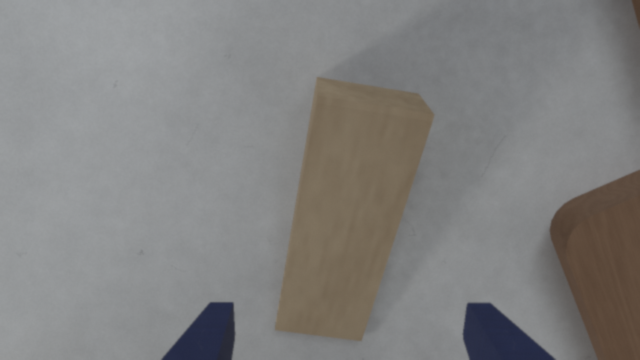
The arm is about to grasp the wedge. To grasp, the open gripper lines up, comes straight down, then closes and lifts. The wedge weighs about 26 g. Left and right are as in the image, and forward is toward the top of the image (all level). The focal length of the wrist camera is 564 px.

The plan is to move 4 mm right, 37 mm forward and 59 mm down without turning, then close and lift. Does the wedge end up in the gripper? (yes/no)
yes

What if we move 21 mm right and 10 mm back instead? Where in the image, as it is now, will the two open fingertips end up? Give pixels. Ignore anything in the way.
(326, 352) and (549, 352)

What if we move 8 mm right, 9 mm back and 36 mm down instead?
(277, 268) and (456, 269)

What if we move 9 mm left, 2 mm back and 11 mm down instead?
(202, 299) and (415, 300)

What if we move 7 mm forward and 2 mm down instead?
(234, 288) and (466, 289)
